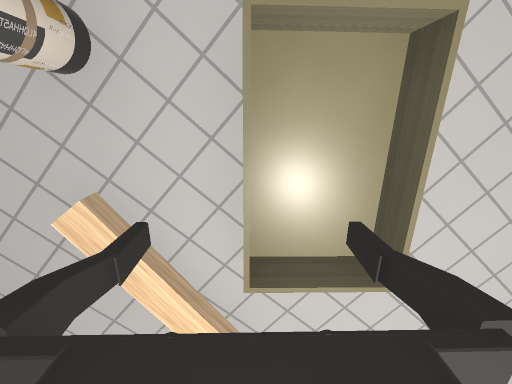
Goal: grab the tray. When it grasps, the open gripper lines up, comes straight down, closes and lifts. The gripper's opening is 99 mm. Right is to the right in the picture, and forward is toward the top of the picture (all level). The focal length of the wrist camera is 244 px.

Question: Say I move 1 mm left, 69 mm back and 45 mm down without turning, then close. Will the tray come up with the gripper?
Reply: No

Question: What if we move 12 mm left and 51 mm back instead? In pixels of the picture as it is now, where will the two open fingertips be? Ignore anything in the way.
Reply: (140, 315) and (315, 313)
